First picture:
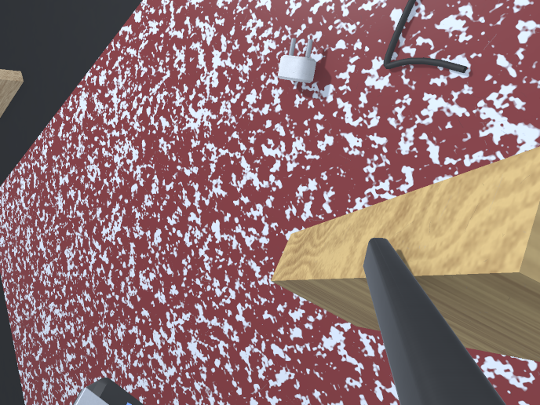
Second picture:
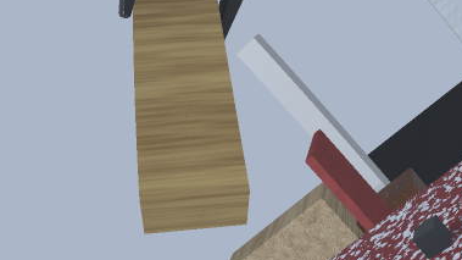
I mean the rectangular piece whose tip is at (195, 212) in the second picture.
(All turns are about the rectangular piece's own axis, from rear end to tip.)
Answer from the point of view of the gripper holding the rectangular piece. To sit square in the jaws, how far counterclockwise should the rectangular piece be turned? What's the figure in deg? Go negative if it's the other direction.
27

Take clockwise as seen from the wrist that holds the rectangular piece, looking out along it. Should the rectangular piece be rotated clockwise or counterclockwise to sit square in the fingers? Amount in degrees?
counterclockwise, 27 degrees
